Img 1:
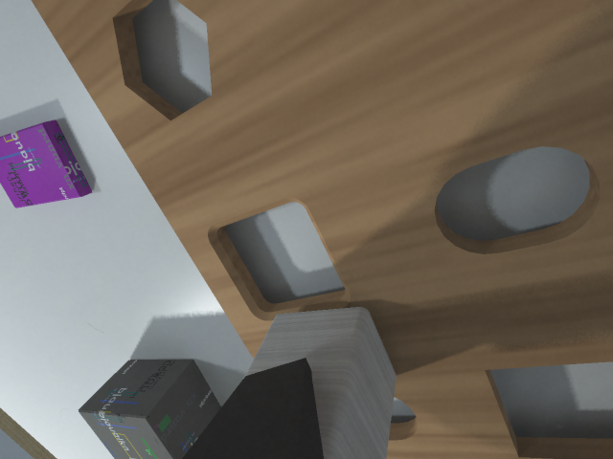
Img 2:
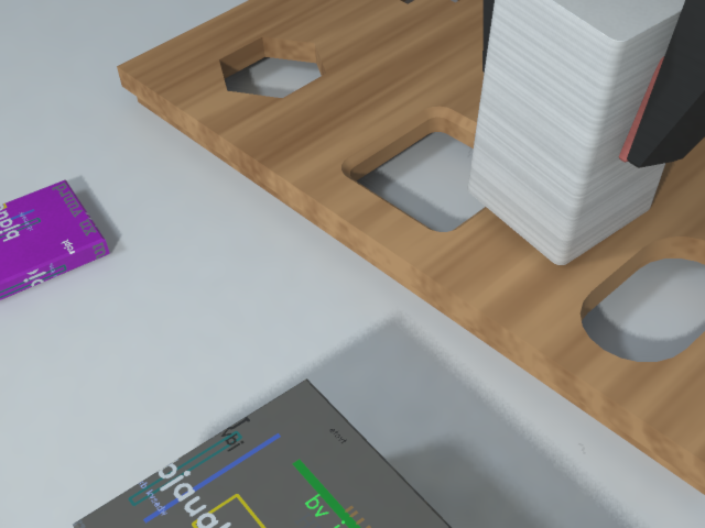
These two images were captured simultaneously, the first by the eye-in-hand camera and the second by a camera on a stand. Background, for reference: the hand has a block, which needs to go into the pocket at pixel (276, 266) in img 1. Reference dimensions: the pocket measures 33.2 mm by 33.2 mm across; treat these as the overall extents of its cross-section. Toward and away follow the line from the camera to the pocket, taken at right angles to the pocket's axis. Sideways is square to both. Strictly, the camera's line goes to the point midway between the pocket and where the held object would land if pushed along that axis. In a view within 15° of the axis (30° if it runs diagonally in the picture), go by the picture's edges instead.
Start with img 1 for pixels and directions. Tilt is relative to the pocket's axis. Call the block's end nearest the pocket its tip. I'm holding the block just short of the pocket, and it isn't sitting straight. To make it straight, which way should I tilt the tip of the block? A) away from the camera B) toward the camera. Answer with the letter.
A
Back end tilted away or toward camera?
away
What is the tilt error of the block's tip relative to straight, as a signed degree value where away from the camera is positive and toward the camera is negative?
-4°
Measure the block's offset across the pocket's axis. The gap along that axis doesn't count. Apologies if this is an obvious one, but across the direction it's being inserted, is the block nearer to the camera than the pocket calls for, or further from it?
further
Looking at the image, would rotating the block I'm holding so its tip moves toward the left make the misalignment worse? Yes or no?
Yes
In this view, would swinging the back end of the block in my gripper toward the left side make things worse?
No
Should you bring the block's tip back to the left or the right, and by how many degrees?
The right, 4°
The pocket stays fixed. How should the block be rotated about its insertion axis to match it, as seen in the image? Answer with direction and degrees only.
counterclockwise 5 degrees
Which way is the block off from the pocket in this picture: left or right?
right
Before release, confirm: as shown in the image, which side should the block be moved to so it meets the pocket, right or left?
Left
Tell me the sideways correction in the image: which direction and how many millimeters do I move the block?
Left, 27 mm
